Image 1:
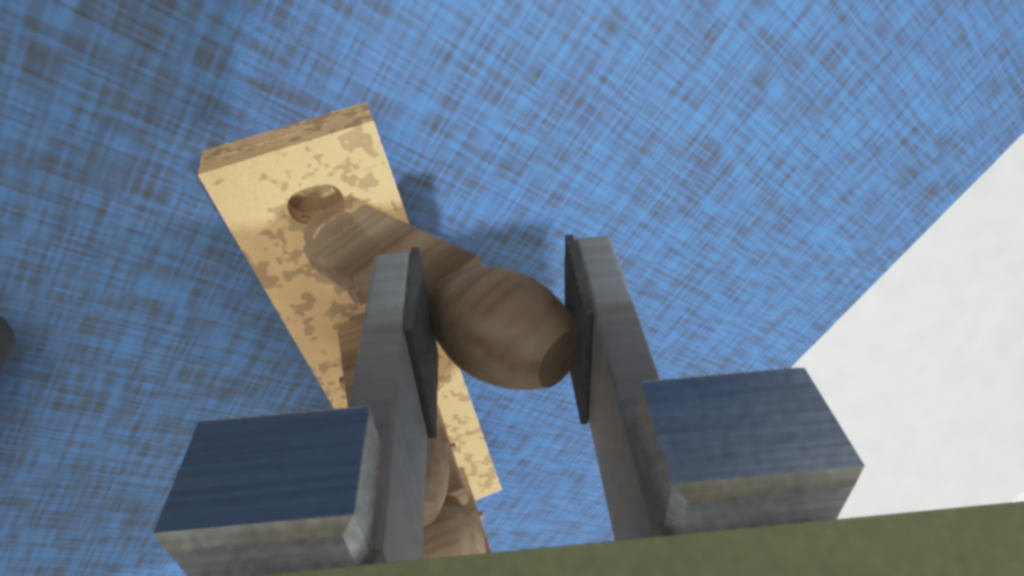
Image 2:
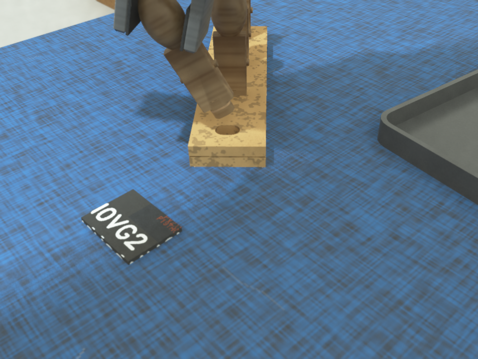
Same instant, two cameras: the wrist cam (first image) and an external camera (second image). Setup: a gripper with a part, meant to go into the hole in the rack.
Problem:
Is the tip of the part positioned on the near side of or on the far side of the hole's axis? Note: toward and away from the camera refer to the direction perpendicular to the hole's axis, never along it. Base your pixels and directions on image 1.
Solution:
far side

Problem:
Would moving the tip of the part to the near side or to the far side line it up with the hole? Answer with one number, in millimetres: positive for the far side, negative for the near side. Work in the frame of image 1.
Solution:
-0.9

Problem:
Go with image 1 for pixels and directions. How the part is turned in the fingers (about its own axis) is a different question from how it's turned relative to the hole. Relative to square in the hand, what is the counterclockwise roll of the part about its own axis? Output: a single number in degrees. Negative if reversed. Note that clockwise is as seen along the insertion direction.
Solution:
12

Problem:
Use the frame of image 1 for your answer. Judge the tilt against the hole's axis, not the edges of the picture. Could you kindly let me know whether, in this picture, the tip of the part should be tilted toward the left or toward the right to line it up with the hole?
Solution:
The tip should be tilted toward the right.

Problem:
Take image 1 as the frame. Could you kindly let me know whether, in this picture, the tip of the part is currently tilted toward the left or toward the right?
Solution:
The tip is tilted toward the left.

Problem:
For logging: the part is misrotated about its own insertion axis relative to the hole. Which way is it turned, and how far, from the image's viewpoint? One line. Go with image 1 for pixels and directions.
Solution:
counterclockwise 2 degrees

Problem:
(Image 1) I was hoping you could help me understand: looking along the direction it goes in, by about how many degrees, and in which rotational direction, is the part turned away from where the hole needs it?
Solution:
2° counterclockwise

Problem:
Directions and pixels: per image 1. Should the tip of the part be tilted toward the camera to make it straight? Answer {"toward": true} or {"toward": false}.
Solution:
{"toward": true}

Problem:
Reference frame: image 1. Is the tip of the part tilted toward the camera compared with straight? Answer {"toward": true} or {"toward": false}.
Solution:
{"toward": false}
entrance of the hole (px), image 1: (316, 204)
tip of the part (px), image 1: (325, 227)
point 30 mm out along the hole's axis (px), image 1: (328, 291)
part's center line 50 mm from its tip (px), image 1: (516, 334)
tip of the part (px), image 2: (225, 112)
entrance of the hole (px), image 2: (227, 129)
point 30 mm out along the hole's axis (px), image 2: (224, 67)
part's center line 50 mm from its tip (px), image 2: (159, 11)
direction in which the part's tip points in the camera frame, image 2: [0.49, 0.70, 0.51]
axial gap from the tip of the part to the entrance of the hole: 8.0 mm
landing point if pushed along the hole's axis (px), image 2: (226, 128)
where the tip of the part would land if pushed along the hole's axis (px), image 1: (322, 208)
